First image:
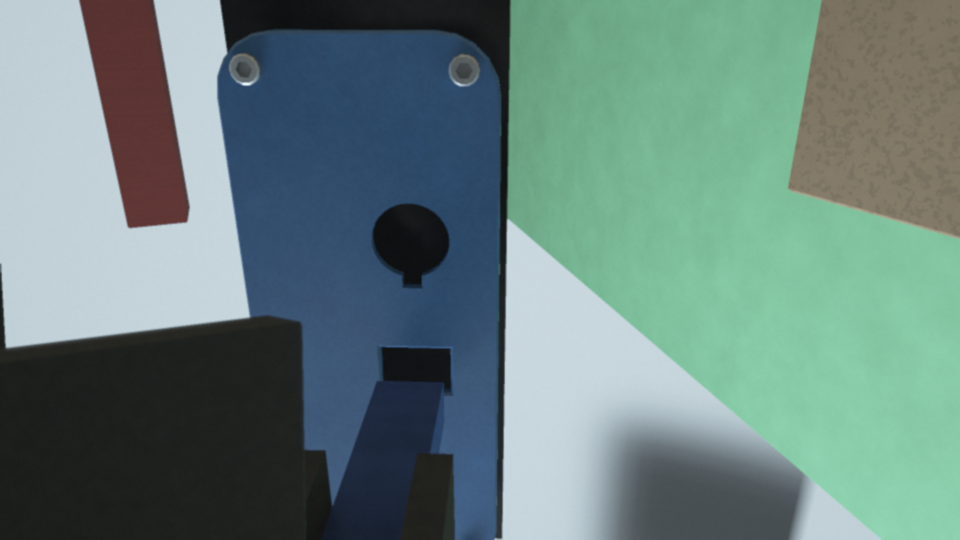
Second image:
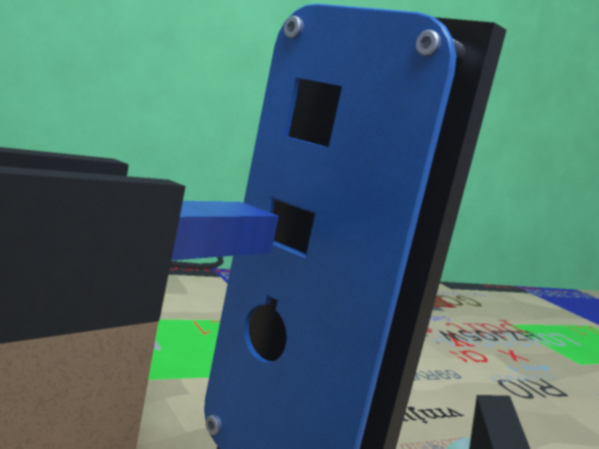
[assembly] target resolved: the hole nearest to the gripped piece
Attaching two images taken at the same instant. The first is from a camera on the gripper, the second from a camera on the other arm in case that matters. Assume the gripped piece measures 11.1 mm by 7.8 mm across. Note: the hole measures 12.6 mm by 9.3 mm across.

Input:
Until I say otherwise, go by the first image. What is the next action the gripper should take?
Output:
It's lined up and straight, so slide it straight in.
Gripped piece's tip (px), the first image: [411, 401]
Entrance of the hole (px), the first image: [416, 371]
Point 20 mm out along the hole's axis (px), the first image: [398, 439]
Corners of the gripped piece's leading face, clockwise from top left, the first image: [376, 380], [443, 382], [444, 421], [379, 419]
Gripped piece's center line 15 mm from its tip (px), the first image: [396, 459]
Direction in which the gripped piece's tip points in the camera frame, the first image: [0.05, -0.39, 0.92]
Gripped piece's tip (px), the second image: [255, 226]
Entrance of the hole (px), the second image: [287, 226]
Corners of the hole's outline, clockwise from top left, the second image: [271, 198], [313, 213], [304, 255], [262, 238]
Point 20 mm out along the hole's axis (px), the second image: [219, 228]
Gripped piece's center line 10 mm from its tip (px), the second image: [219, 227]
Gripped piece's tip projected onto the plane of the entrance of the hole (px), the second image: [286, 226]
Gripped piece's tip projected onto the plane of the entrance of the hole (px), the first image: [418, 371]
